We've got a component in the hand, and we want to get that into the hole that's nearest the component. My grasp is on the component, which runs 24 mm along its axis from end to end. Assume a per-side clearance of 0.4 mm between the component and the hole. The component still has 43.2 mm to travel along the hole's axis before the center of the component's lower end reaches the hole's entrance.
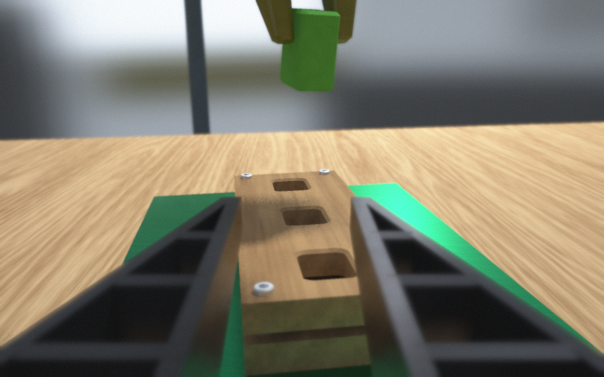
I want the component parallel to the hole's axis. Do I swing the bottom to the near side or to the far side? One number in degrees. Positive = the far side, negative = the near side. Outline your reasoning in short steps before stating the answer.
If it were straight, the component would be seen about 86° from end-on
It's seen about 81° from end-on
Its tail end leans 86 - 81 = 5° to the near side, so its bottom points to the far side
Answer: -5
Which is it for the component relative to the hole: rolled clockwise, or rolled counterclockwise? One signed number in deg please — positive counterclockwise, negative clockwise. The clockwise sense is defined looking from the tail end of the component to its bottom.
+14
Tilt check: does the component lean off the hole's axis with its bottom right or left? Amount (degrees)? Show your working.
Bottom at (305, 86)
20 mm back along its center line: (310, 23)
If it were straight, that would be at (304, 23)
The difference has a component of 6.2 px right
At about 3.13 px/mm, that's 6.2 / 3.13 = 2.0 mm
Its tail end leans asin(2.0 / 20) = 6° that way, so its bottom points left
Answer: 6° left
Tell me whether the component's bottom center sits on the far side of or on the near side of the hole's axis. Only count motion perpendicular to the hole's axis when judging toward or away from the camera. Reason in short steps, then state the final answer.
Bottom at (305, 86), hole at (303, 215)
Gap along the axis ≈ 43.2 mm
Pushed straight in, it lands at (308, 211)
Its miss has a component of 3.3 px to the far side
Scale that way ≈ 0.86 px/mm
Offset = 3.3 / 0.86 = 3.8 mm
Answer: far side
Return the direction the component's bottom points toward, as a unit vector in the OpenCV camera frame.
[-0.07, 0.94, 0.33]
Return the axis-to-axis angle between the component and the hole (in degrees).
8
